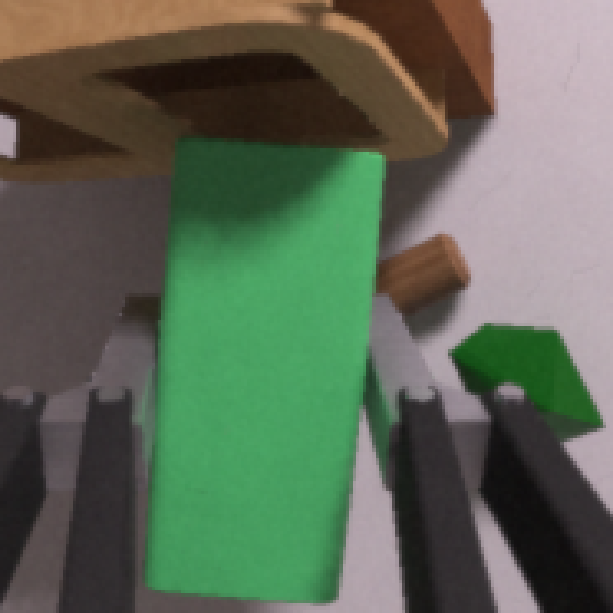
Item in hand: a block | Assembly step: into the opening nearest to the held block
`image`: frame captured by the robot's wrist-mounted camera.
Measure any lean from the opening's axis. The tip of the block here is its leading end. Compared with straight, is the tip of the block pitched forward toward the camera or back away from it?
The tip is pitched forward toward the camera.

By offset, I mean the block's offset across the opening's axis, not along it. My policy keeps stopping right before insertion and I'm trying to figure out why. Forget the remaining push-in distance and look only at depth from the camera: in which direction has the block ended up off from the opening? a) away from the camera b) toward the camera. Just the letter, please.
a

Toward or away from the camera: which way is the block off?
Away from the camera

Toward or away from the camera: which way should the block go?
Toward the camera

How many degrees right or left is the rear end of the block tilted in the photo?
3° left.

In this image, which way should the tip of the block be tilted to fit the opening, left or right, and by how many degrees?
Left, 3 degrees

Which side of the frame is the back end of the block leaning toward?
Left

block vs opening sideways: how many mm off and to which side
5.3 mm, right

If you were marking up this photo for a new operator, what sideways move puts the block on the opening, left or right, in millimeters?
Left, 5.3 mm
